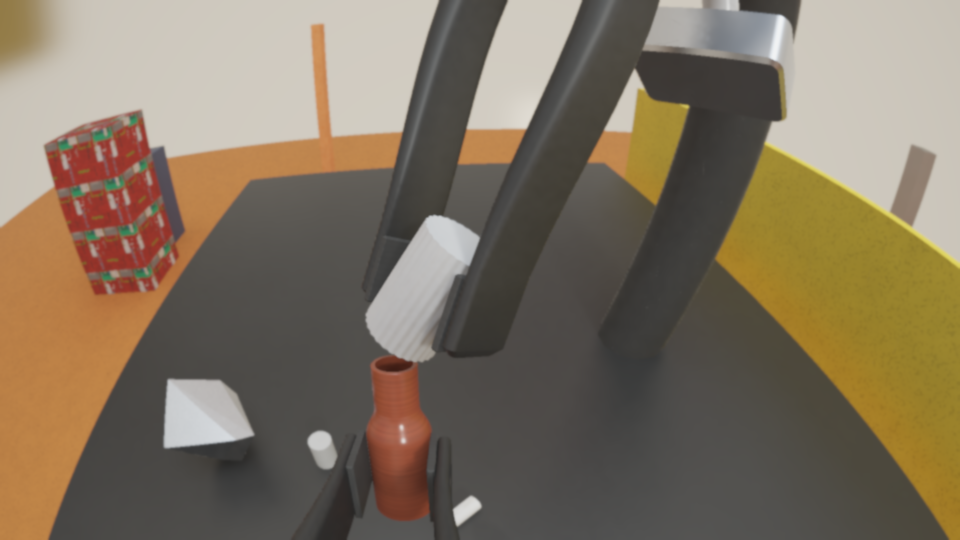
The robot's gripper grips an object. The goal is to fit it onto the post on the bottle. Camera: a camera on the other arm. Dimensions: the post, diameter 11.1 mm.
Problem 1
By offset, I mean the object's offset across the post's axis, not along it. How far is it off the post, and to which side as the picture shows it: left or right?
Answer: 2 mm to the right
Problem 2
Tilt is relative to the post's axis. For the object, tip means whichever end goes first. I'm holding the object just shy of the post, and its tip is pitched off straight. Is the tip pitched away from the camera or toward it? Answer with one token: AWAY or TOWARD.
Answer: AWAY
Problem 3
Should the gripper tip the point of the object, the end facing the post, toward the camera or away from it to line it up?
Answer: Toward the camera
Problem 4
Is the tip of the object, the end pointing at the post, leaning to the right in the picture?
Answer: No
